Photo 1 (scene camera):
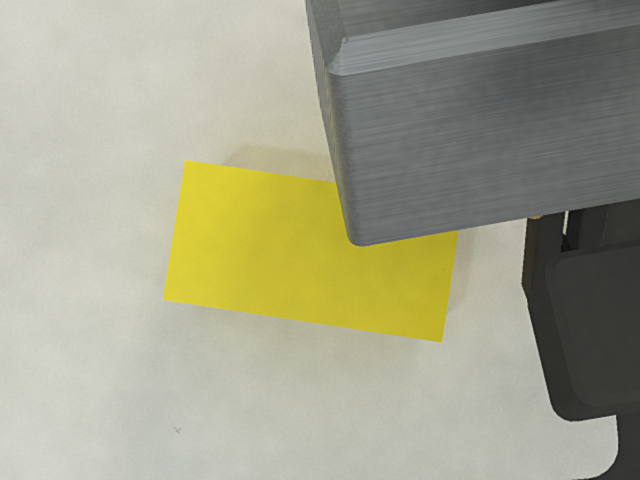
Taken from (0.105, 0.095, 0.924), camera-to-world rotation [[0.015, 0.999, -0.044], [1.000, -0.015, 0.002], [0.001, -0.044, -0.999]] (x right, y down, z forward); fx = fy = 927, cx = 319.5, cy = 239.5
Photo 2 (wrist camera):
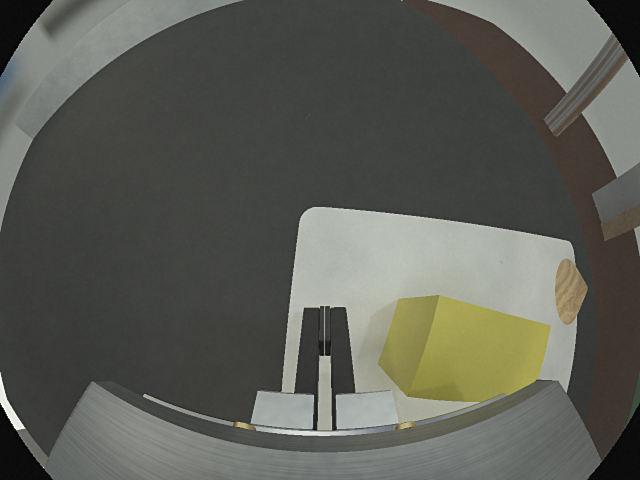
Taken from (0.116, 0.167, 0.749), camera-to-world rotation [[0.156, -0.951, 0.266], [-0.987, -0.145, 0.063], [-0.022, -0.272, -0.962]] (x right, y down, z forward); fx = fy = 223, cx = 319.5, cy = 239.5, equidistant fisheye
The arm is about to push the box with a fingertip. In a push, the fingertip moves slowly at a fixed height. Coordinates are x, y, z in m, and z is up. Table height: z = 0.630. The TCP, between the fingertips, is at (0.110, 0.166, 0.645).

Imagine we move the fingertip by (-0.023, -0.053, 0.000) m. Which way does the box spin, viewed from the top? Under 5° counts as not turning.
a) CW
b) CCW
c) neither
b

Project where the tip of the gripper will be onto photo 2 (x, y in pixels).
(422, 368)

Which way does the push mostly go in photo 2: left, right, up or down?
right
